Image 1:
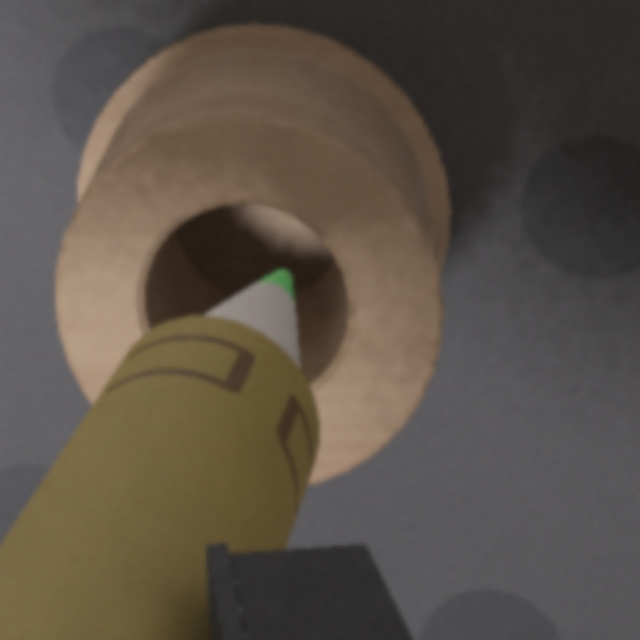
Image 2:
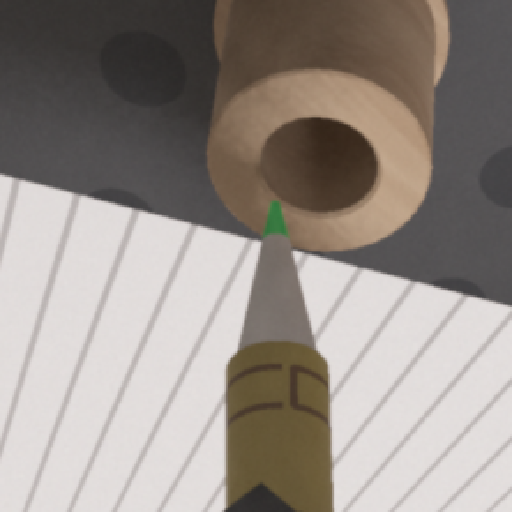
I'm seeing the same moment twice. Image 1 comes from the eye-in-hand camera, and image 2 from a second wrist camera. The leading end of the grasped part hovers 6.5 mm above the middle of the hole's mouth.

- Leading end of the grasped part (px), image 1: (282, 278)
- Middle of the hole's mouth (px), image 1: (245, 306)
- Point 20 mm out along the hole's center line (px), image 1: (230, 398)
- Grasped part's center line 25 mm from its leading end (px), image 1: (222, 400)
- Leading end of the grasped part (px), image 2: (275, 203)
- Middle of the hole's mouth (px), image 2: (318, 169)
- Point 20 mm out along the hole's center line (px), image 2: (308, 274)
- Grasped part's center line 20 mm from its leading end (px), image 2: (276, 321)
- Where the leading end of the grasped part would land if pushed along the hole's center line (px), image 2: (279, 171)
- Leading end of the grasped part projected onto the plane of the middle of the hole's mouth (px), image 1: (285, 253)
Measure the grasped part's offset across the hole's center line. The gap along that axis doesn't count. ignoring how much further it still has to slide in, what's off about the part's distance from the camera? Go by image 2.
it's too far
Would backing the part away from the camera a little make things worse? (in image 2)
Yes
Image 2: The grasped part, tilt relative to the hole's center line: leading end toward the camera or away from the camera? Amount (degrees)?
4° toward
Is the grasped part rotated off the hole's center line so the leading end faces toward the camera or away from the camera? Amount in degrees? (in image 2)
4° toward
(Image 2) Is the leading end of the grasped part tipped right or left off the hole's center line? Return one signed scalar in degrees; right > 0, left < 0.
-6
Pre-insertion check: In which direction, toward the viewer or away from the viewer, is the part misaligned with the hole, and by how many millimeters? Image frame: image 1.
Toward the viewer, 5 mm
